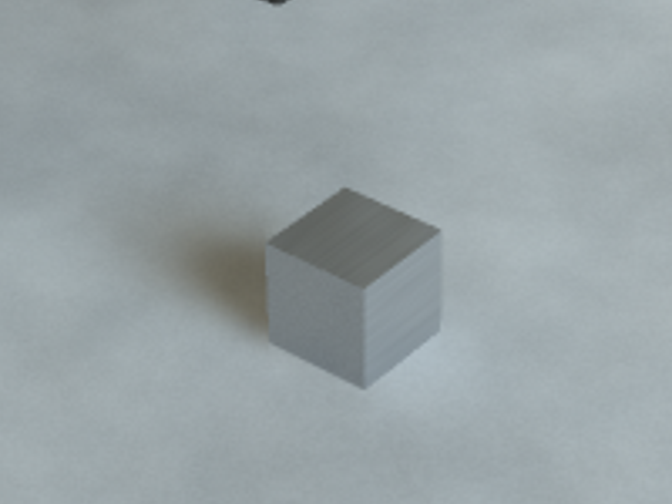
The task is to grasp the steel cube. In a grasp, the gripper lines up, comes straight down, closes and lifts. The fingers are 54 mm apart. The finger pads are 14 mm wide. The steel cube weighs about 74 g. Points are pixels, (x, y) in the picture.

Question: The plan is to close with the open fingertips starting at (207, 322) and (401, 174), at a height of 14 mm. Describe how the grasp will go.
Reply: It's held firmly, and lifts cleanly.
